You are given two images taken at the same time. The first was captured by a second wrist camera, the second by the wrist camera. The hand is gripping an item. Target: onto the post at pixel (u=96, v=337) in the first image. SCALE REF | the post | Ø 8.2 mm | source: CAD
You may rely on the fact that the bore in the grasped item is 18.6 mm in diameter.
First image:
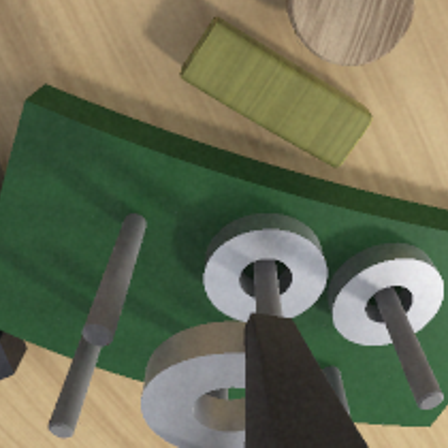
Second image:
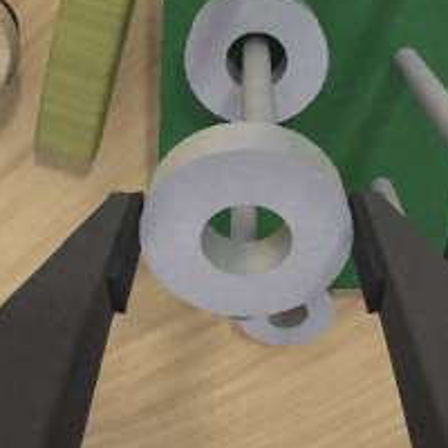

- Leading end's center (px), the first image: (230, 378)
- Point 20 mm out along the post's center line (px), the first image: (79, 388)
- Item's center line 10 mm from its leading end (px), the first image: (231, 404)
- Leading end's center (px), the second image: (246, 208)
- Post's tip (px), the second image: (243, 312)
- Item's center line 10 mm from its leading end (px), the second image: (246, 235)
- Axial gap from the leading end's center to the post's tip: 2.9 mm
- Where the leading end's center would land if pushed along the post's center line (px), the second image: (246, 201)
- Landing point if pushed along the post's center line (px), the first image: (230, 370)
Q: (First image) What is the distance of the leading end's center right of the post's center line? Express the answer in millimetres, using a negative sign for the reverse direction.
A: +35.3
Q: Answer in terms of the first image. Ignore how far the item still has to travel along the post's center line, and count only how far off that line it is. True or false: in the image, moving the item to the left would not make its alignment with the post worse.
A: True
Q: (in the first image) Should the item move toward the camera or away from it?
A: toward
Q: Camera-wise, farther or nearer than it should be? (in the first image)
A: Farther
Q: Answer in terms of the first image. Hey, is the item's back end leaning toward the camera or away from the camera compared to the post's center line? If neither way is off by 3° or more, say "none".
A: none
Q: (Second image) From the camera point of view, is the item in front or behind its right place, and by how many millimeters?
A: In front, 35.7 mm
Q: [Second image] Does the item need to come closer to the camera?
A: No.
